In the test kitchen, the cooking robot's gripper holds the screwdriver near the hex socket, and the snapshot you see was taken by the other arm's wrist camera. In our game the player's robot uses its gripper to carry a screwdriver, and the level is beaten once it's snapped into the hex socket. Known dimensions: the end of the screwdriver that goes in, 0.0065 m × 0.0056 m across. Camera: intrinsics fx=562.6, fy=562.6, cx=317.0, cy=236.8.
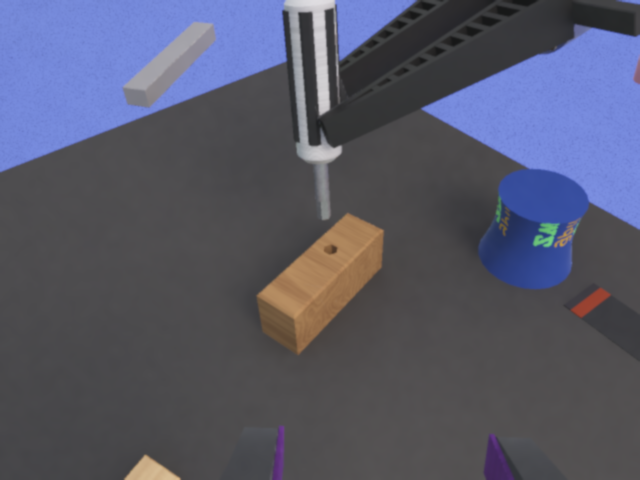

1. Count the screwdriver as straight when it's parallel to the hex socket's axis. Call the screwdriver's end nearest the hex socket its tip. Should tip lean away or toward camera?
away

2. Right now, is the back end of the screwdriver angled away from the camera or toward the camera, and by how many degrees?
Away from the camera, 13 degrees

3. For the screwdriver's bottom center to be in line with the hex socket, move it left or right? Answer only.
Right

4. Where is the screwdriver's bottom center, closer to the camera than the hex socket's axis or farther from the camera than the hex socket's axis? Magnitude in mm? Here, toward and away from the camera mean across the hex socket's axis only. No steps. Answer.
5.6 mm farther

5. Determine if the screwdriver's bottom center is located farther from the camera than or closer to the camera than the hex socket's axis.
Farther

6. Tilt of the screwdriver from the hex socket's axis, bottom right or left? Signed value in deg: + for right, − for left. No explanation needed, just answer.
2

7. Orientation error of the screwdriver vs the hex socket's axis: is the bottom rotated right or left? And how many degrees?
2° right
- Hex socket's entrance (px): (330, 249)
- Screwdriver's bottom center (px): (324, 217)
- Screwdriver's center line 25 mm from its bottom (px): (320, 168)
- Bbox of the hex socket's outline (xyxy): [323, 244, 337, 254]
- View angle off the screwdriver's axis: 61°
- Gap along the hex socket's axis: 16.1 mm
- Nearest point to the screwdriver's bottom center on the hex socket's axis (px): (329, 225)
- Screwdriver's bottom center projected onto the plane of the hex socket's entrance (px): (324, 241)
